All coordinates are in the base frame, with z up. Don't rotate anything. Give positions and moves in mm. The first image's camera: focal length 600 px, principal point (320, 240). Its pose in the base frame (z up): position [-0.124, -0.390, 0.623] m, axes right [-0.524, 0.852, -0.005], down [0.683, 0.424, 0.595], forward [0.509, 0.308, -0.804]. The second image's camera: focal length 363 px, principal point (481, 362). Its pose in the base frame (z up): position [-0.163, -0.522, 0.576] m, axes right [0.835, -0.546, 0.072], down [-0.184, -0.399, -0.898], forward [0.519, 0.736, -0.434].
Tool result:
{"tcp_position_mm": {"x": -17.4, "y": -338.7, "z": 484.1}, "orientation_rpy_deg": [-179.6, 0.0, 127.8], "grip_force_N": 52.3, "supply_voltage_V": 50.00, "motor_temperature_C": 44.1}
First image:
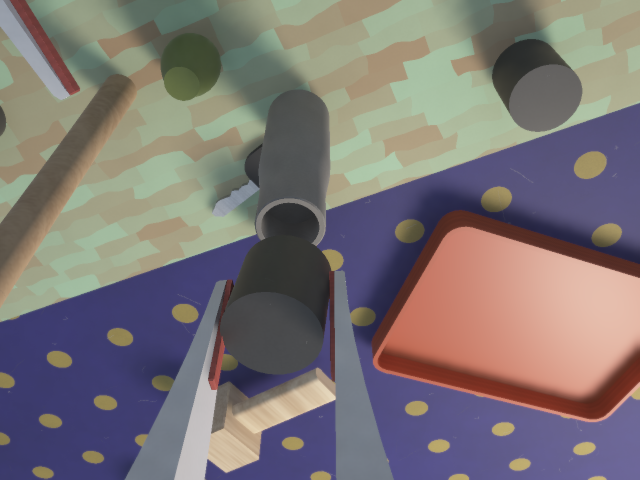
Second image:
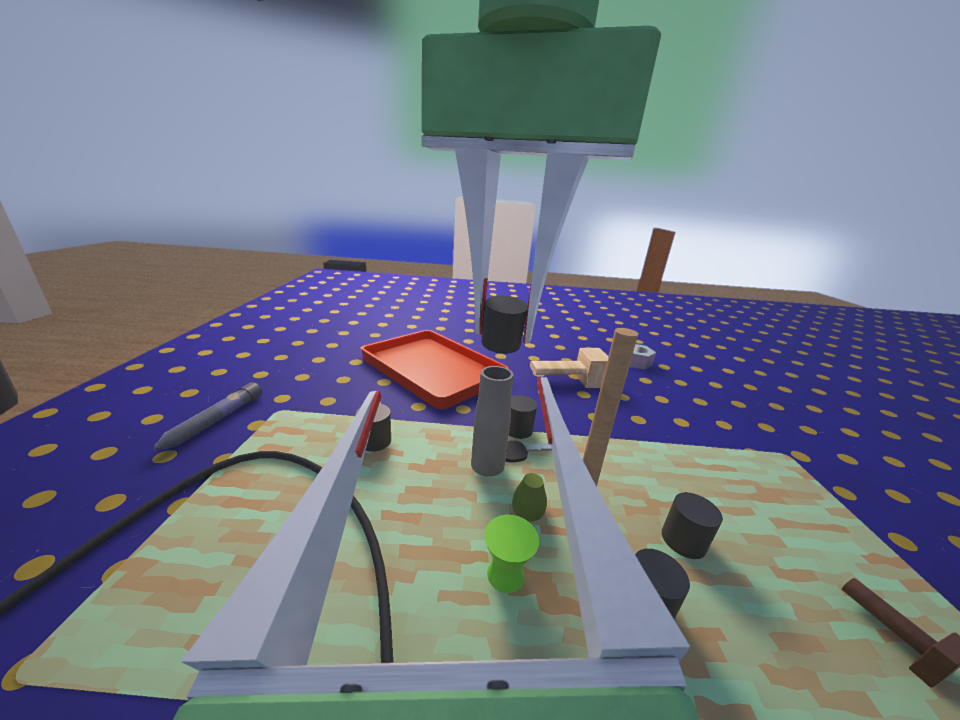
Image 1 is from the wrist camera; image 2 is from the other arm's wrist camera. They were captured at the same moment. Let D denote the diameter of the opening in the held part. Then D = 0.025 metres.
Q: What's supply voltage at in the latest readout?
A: 50.00 V

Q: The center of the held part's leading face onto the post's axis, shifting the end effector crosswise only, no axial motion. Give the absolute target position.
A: {"x": -18.6, "y": -339.5, "z": 484.1}
